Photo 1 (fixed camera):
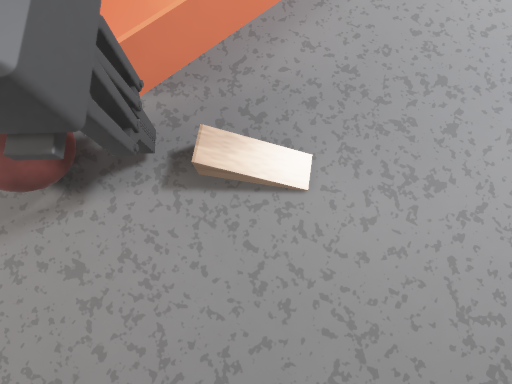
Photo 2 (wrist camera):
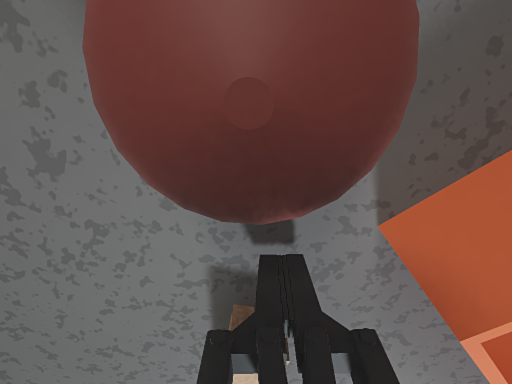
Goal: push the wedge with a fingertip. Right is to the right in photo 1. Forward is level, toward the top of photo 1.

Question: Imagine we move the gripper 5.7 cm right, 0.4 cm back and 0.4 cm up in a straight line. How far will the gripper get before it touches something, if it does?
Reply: About 3.4 cm
